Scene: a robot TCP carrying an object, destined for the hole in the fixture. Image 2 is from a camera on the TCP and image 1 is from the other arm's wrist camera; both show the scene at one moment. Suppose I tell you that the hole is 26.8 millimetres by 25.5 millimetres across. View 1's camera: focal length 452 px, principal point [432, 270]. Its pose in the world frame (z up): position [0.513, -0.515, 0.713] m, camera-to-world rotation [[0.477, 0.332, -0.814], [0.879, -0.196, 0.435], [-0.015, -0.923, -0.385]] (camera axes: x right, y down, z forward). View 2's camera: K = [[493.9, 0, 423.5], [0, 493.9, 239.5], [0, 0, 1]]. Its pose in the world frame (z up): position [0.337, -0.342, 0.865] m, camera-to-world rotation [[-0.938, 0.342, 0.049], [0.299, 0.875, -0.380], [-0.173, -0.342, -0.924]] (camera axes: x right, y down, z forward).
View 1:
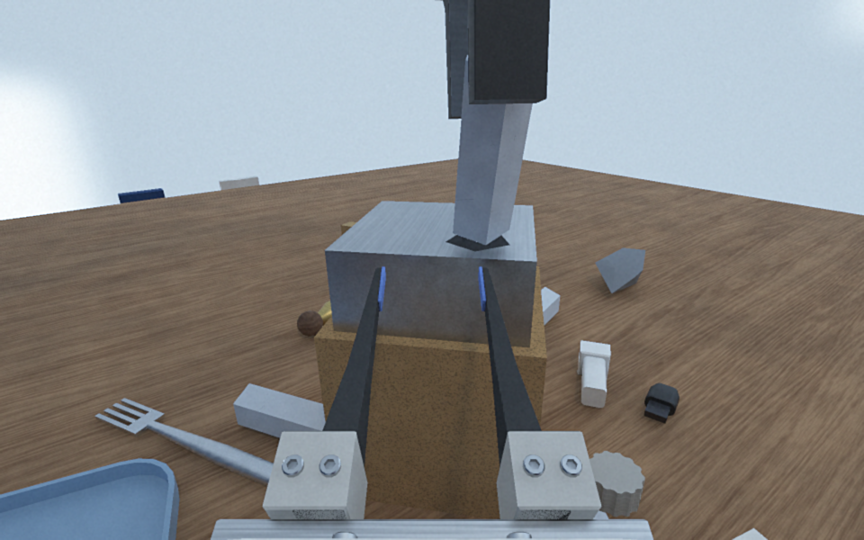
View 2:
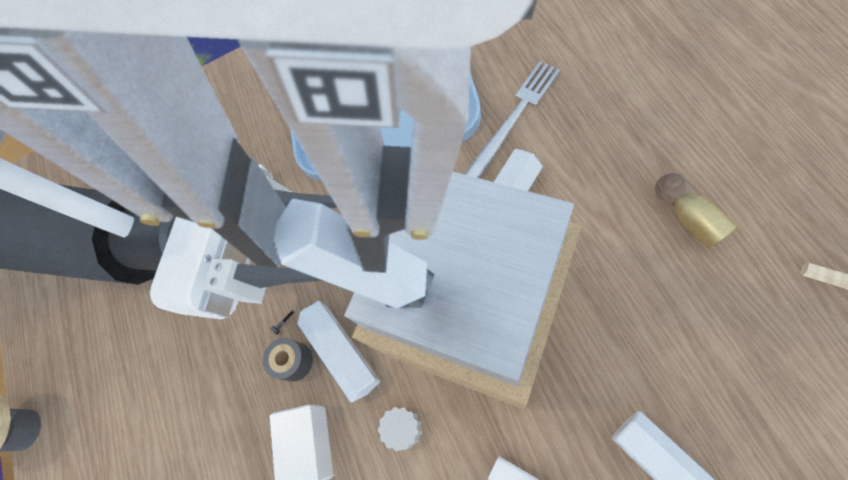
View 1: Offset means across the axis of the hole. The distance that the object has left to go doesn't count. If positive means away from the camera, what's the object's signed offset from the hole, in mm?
+2.2 mm
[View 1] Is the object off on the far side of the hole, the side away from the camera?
Yes
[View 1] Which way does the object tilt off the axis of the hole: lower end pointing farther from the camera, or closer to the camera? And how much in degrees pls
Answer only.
farther, 20.8°
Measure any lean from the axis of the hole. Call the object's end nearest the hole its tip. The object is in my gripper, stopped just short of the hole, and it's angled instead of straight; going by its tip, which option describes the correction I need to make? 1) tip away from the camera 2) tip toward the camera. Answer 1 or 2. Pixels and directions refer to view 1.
2
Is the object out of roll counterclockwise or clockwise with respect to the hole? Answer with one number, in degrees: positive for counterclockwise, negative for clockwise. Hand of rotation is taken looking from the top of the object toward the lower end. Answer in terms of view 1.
18.1
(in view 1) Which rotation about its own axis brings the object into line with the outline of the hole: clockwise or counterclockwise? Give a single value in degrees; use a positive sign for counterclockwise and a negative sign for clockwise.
-18.1
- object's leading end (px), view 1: [479, 227]
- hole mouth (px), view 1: [478, 240]
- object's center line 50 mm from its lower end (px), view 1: [493, 113]
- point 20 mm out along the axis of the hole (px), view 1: [479, 193]
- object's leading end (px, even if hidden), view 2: [407, 281]
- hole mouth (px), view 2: [405, 282]
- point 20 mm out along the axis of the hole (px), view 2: [395, 270]
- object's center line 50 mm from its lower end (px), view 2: [333, 246]
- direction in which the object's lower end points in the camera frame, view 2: [0.52, 0.32, 0.79]
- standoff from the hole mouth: 4.8 mm
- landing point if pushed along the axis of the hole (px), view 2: [409, 284]
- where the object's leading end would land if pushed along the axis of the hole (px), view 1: [478, 238]
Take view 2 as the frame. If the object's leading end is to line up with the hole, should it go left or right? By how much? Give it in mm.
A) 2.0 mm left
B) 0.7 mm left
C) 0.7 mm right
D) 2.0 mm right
A
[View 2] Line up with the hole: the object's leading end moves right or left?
left
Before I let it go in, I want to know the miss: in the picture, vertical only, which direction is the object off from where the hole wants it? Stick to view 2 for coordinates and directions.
Down
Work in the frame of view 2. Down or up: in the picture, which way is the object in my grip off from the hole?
down
